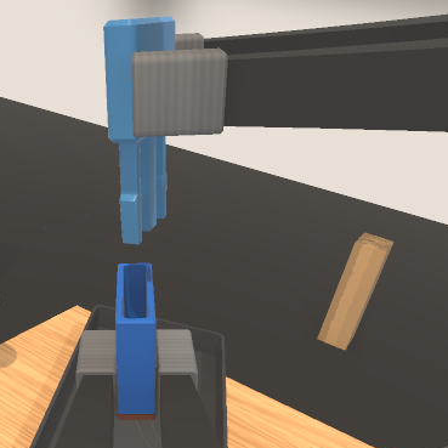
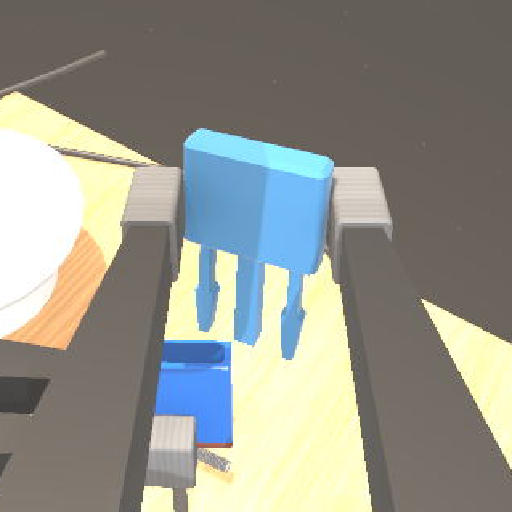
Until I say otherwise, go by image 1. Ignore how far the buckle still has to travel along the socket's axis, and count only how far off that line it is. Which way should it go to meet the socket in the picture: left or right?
Left
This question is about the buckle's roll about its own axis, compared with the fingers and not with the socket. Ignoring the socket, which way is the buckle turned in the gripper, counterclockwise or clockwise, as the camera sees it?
It's turned clockwise in the gripper.
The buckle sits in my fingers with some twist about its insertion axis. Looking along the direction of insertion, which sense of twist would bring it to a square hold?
Counterclockwise
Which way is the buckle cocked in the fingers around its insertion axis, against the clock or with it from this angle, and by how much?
With the clock, 20°
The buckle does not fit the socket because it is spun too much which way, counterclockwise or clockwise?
clockwise
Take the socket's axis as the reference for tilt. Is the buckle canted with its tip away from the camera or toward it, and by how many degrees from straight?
Tip toward the camera, 3°
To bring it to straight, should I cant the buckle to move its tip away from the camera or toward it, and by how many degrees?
Tip away from the camera, 3°
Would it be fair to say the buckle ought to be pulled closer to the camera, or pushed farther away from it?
pulled
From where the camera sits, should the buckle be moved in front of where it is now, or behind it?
in front
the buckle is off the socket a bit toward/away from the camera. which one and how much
away, 17.1 mm
